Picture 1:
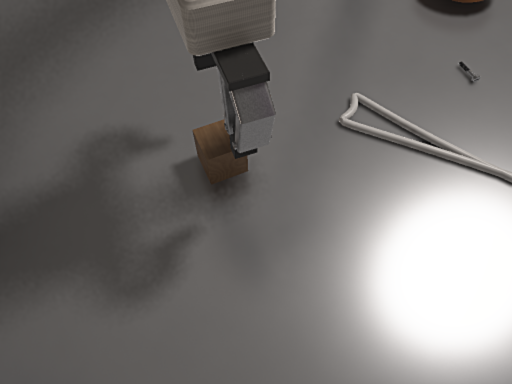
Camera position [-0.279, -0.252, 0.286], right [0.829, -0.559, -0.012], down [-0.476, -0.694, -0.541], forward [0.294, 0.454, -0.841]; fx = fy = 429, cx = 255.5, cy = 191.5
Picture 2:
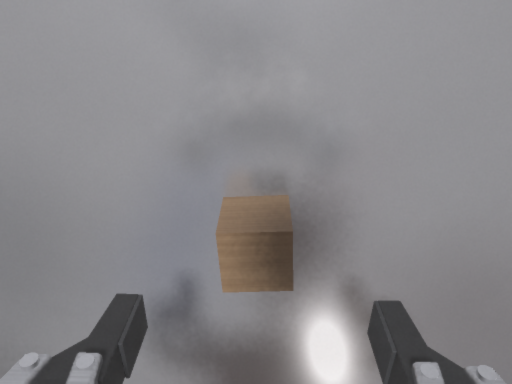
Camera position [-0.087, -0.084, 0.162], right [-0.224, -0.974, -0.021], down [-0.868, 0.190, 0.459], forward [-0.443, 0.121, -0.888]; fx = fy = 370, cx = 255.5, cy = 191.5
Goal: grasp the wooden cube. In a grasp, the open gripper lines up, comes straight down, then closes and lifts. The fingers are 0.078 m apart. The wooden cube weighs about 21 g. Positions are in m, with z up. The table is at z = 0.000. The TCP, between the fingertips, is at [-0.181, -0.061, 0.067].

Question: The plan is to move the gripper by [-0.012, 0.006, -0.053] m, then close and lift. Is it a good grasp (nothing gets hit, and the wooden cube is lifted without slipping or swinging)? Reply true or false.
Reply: true
